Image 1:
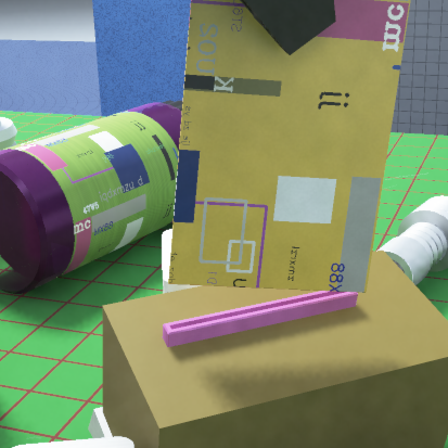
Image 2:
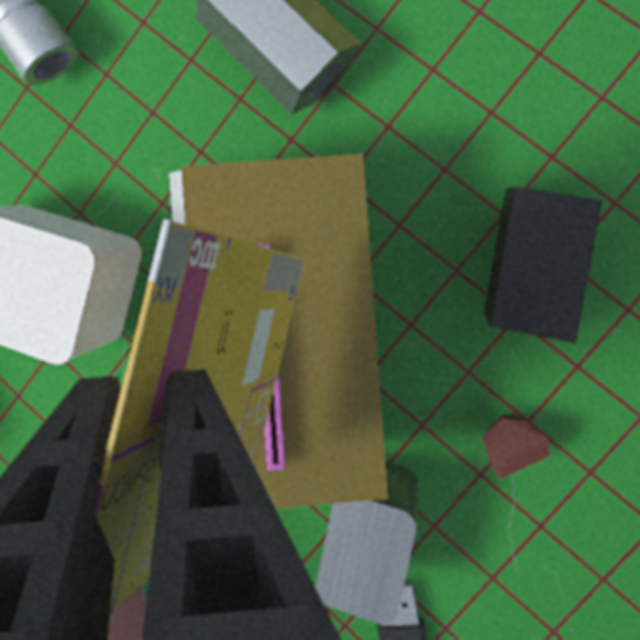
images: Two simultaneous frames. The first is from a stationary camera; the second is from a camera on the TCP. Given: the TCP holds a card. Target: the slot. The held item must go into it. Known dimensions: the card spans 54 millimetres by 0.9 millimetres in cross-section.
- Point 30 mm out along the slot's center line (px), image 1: (275, 217)
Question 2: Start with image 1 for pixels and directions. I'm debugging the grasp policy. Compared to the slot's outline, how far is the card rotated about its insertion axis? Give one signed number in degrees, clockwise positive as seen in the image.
17°
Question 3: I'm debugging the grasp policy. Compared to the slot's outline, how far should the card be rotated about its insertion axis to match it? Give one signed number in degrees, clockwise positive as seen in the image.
-17°
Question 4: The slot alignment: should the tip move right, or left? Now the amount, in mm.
Left, 1 mm
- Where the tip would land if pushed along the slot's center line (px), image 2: (276, 358)
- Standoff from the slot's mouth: 8 mm
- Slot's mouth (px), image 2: (268, 357)
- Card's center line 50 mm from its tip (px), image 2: (210, 394)
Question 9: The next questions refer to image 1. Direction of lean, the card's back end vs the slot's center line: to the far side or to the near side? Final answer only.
Far side
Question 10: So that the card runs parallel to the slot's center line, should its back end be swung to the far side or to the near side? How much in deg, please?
Near side, 17°
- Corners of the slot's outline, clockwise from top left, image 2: (258, 253), (264, 252), (279, 461), (272, 462)
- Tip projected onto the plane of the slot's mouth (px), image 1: (264, 312)
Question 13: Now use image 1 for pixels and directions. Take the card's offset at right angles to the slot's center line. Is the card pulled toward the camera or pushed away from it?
pulled
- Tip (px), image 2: (277, 366)
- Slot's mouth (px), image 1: (263, 307)
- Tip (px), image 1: (268, 288)
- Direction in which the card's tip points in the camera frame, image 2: [0.25, 0.14, 0.96]
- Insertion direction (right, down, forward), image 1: [-0.05, 0.82, 0.58]
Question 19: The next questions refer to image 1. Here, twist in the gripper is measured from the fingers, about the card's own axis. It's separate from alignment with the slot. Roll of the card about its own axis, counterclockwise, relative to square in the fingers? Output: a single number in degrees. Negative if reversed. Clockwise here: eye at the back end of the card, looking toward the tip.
-18
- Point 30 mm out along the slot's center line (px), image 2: (273, 387)
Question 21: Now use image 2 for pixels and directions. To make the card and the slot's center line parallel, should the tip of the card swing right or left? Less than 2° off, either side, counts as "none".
Left
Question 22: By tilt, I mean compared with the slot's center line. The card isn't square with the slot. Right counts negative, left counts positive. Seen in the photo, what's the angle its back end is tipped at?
16°
